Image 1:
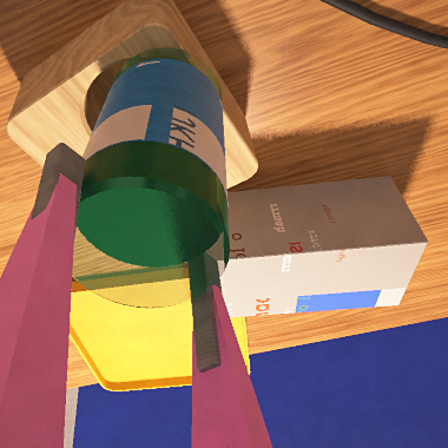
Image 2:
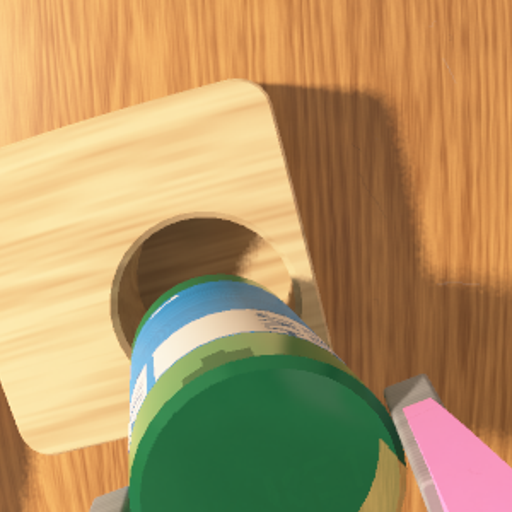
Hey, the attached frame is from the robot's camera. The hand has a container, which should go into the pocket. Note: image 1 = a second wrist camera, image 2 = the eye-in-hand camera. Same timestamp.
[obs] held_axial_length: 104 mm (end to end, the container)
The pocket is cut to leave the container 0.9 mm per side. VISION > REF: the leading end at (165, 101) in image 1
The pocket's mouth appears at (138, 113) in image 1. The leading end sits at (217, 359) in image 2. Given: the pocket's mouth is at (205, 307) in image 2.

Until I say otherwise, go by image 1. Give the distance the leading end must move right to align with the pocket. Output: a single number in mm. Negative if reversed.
-13.1
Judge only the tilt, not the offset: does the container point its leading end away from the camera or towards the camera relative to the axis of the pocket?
Away
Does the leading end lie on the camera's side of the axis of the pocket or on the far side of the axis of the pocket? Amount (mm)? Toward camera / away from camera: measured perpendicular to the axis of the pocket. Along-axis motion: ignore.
Camera's side, 8.4 mm
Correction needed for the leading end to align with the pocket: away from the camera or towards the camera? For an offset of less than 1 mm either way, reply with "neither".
Away
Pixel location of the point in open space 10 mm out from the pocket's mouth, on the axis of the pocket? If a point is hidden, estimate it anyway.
(138, 125)
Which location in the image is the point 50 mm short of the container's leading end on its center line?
(156, 157)
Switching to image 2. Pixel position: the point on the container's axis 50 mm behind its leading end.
(237, 408)
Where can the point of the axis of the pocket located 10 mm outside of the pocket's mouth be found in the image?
(202, 315)
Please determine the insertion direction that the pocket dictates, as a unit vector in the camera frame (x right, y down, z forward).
[0.00, -0.37, 0.93]
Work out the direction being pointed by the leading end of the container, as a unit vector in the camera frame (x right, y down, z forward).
[-0.14, -0.30, 0.94]
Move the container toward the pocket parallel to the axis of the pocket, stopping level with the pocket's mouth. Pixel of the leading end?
(218, 355)
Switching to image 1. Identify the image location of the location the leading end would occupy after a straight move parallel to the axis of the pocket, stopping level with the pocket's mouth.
(165, 97)
